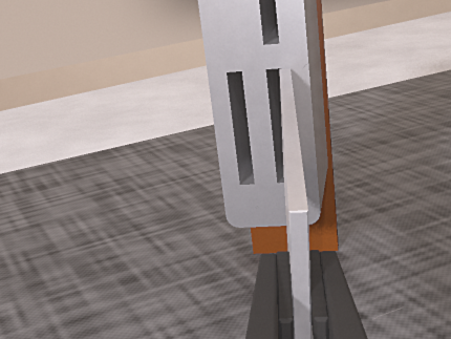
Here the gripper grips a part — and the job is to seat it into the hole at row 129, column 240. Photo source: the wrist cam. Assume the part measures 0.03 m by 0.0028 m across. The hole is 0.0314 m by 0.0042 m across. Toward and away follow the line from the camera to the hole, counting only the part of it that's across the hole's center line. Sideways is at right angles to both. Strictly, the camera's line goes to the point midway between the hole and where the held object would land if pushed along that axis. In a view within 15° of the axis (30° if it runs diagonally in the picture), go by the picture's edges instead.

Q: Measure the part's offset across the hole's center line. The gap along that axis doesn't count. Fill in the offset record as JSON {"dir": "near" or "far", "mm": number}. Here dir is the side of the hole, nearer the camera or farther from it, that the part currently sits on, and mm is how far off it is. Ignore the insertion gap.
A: {"dir": "near", "mm": 7}
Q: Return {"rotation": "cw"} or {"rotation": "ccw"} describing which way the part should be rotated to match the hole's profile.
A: {"rotation": "ccw"}
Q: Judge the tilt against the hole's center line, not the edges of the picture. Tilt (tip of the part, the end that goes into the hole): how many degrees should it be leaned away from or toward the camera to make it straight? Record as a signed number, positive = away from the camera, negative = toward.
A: -3°
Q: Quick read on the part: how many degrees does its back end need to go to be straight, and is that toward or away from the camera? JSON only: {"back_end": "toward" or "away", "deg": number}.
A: {"back_end": "away", "deg": 3}
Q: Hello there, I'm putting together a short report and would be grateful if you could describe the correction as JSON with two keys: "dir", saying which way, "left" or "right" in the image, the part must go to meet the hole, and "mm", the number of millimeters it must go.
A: {"dir": "left", "mm": 11}
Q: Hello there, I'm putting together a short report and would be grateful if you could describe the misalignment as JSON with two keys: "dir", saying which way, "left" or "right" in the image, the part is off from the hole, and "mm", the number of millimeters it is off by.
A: {"dir": "right", "mm": 11}
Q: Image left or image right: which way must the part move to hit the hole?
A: Image left
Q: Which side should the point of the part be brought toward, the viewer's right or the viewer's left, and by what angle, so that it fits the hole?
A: The viewer's right, 6°
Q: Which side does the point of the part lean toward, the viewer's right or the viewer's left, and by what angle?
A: The viewer's left, 6°
